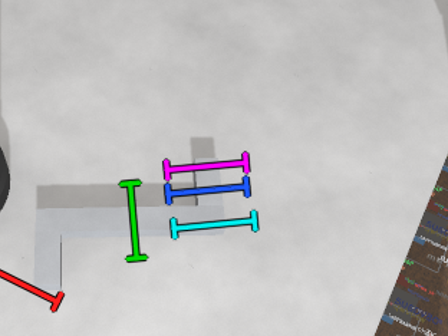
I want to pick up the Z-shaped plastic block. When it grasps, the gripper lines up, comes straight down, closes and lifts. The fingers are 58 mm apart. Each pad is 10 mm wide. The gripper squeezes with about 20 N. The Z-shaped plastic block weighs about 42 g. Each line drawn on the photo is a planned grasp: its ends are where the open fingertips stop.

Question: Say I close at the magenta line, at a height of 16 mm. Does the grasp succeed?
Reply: No
